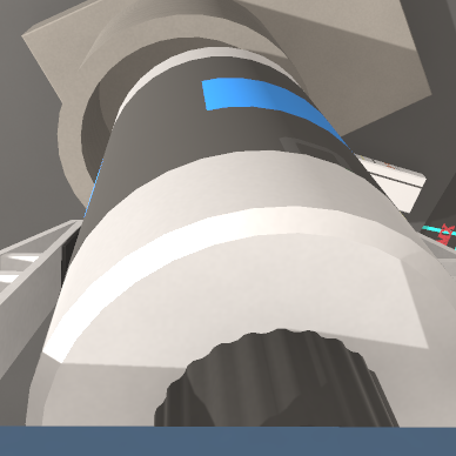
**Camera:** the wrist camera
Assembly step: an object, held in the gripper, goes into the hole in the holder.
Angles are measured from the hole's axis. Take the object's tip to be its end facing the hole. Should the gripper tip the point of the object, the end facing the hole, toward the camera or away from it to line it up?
Toward the camera
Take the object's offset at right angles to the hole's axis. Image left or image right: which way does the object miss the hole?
Image right
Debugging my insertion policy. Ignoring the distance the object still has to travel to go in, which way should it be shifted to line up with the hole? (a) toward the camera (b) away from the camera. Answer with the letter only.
a
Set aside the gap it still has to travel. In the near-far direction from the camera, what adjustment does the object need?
Move it nearer the camera.
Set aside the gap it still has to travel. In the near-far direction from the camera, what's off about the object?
It's too far from the camera.
